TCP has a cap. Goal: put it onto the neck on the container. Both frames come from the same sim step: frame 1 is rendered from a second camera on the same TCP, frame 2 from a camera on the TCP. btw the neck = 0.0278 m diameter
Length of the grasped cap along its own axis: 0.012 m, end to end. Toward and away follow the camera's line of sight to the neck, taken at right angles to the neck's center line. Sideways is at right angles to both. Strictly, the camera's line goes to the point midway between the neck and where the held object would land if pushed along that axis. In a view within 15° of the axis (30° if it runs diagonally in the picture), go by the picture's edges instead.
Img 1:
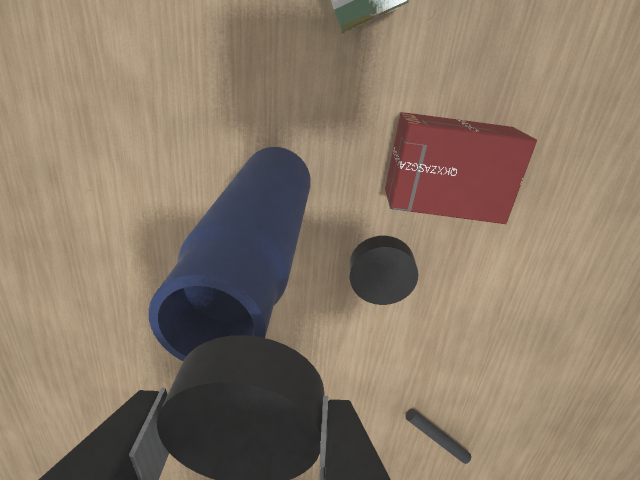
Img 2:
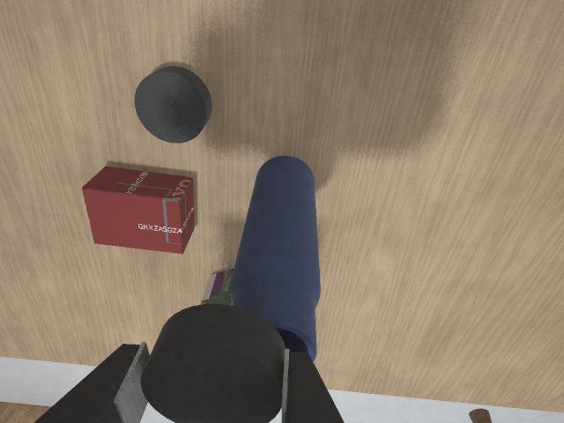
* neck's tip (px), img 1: [206, 326]
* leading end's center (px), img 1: [251, 388]
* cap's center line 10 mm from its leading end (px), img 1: [241, 428]
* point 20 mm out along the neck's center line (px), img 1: [173, 395]
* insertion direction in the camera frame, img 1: [0.06, -0.45, 0.89]
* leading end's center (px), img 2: [222, 349]
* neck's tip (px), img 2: [269, 352]
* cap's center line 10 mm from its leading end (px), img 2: [214, 384]
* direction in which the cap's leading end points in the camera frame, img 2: [0.05, -0.50, 0.87]
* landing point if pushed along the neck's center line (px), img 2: [227, 325]
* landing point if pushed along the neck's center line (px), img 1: [258, 364]
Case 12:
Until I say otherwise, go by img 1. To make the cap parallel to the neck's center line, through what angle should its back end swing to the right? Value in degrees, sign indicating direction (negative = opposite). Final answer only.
-1
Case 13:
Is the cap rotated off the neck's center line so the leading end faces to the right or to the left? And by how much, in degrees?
1 degree left
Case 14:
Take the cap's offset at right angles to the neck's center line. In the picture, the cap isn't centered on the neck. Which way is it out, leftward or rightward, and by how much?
Rightward, 14.6 mm
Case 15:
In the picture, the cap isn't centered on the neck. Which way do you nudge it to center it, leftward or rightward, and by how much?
Leftward, 14.6 mm
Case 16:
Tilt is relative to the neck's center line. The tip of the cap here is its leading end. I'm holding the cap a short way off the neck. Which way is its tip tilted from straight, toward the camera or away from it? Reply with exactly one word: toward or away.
toward
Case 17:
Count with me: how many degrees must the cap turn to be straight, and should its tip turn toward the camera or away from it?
3 degrees, away from the camera.
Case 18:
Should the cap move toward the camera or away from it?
toward
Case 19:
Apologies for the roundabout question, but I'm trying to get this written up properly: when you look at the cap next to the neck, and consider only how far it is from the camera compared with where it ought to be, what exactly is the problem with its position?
It's too far from the camera
